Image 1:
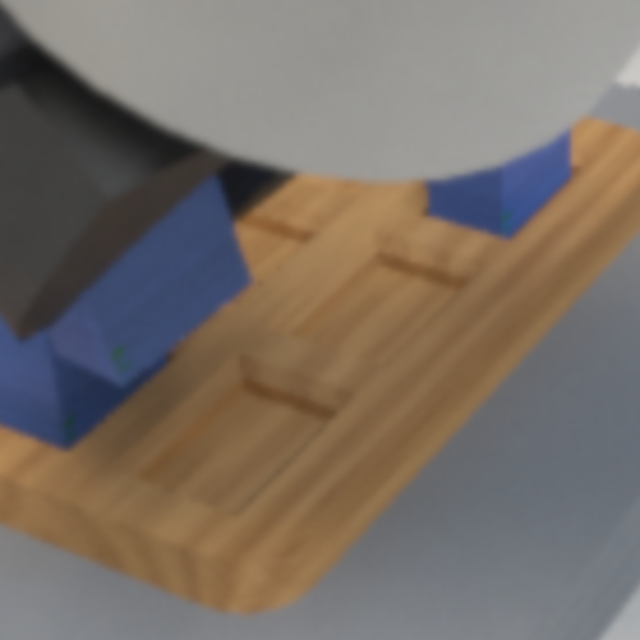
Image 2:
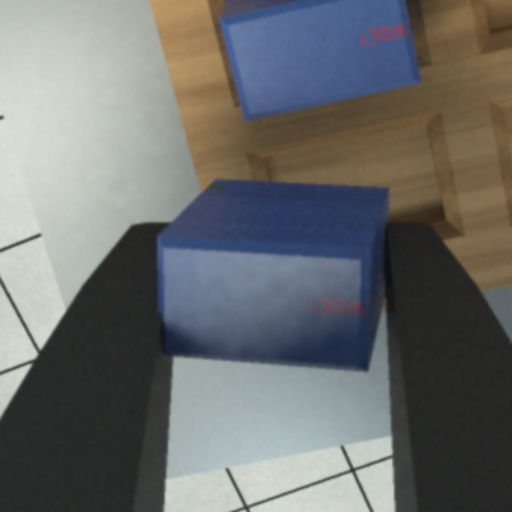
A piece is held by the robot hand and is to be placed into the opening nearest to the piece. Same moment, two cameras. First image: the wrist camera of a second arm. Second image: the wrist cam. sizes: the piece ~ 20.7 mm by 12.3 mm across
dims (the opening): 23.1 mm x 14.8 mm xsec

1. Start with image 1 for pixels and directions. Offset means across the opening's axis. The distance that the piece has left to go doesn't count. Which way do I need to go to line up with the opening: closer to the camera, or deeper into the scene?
Deeper into the scene.
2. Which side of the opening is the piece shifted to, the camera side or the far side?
The camera side, 3 mm.
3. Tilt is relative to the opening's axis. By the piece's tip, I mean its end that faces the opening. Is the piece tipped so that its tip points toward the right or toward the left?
Its tip points toward the right.
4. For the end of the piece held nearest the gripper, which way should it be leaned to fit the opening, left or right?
right
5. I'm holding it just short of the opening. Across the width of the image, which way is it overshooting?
To the left.
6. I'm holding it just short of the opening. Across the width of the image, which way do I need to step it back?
To the right.
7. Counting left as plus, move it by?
-8 mm
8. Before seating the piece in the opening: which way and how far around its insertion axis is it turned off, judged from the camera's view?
clockwise 13°
